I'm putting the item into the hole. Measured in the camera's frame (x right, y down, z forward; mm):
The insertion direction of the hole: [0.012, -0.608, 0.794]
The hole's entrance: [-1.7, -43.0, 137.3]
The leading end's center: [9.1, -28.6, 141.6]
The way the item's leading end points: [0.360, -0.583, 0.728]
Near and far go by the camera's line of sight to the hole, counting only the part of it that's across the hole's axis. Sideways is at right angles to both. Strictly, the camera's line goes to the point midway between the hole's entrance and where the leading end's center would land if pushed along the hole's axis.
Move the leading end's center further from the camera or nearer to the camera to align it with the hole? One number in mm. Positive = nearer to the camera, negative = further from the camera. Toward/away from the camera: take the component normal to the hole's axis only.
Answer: 14.4
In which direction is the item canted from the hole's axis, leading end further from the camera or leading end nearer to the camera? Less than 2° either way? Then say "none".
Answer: none
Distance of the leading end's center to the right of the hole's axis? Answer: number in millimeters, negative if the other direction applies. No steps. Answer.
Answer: 10.4
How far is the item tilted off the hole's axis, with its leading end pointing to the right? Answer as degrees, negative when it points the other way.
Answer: 20.5
